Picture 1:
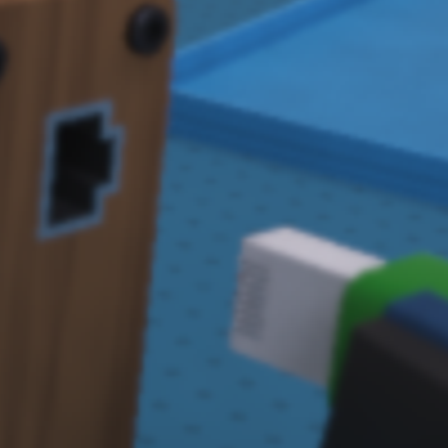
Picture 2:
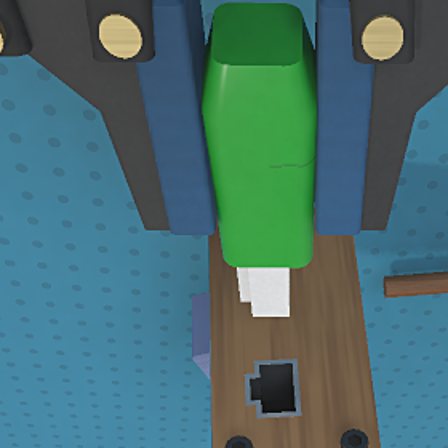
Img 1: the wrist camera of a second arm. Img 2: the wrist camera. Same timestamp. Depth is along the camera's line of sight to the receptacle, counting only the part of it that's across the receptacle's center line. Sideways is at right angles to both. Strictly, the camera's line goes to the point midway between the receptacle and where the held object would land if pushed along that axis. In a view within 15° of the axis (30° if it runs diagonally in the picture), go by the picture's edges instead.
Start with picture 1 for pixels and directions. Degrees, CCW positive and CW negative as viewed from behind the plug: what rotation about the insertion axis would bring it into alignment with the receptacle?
3°
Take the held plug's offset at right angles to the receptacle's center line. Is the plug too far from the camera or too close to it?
Too far from the camera, by 2 mm.
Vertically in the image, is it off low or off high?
Low
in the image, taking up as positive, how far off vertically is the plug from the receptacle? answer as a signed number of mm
-4 mm
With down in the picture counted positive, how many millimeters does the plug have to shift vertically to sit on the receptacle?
-4 mm
